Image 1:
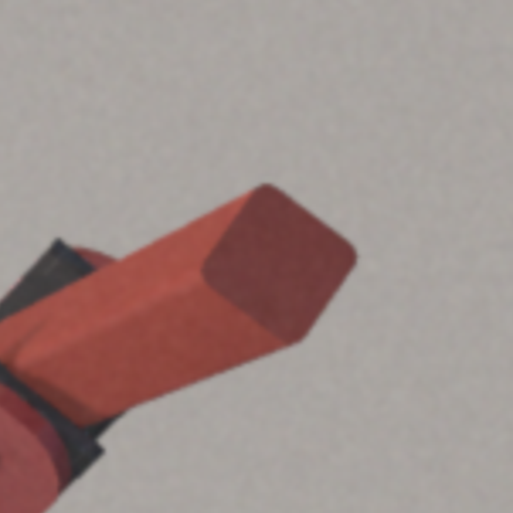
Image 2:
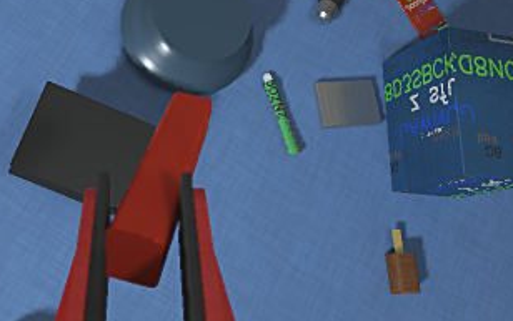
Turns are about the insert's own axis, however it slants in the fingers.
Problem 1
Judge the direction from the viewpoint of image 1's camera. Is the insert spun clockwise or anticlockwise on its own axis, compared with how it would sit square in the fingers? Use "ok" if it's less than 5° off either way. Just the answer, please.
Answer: anticlockwise

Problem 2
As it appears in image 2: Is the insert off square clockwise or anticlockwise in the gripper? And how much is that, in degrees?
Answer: clockwise, 8°

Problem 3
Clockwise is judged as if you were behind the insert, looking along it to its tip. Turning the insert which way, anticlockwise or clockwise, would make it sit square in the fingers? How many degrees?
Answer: anticlockwise, 8°

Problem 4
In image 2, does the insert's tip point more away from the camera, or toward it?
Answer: away
